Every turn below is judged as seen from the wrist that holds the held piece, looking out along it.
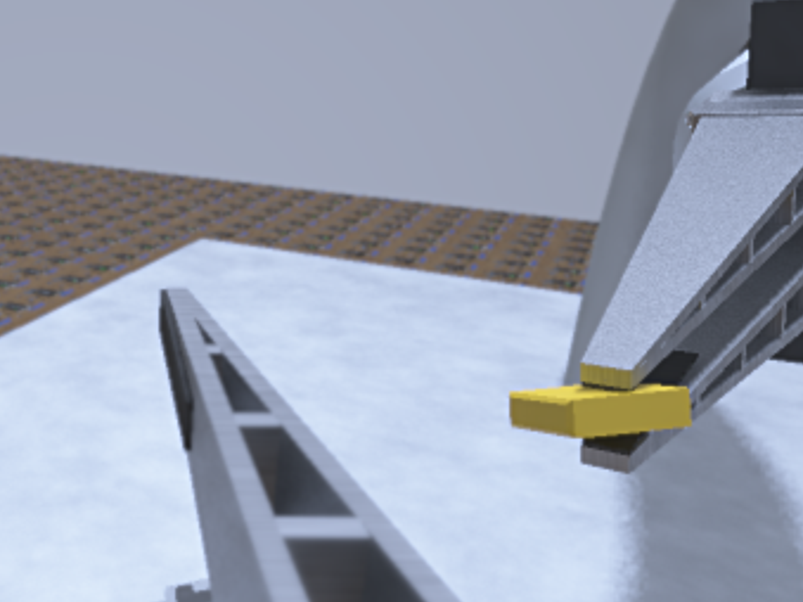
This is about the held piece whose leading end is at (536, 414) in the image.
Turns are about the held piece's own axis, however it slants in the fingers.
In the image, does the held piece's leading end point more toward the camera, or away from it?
Toward

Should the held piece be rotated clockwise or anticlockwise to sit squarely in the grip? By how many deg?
Anticlockwise, 19°

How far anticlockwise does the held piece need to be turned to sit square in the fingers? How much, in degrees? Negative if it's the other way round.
+19
